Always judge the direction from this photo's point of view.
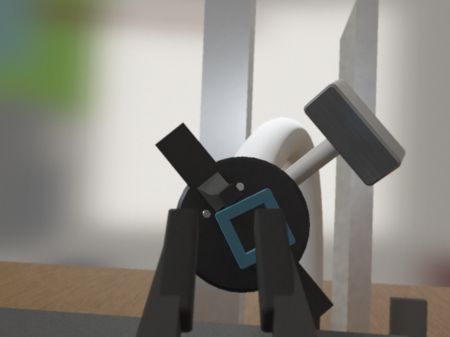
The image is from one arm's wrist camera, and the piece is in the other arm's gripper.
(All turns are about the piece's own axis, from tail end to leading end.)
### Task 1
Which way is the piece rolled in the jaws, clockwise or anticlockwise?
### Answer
Clockwise
